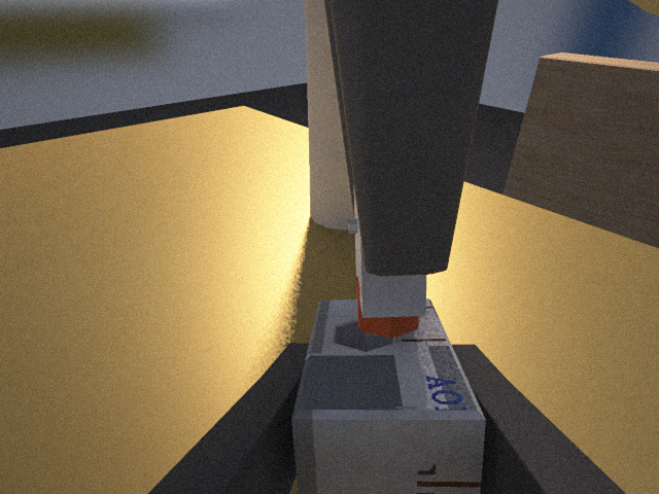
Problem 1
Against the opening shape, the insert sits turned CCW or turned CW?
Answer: CCW

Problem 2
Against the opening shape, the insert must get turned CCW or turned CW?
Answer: CW

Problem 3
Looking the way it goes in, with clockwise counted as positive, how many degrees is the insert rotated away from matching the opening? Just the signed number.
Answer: -3

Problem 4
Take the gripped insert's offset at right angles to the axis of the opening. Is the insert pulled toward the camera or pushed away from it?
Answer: pushed

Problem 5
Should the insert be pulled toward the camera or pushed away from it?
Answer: pulled

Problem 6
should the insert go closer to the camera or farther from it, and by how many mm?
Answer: closer to the camera, 1.3 mm

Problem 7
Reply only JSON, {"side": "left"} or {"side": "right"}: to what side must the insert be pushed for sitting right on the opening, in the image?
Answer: {"side": "left"}

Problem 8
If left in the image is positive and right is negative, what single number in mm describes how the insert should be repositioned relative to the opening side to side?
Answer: +5.0 mm
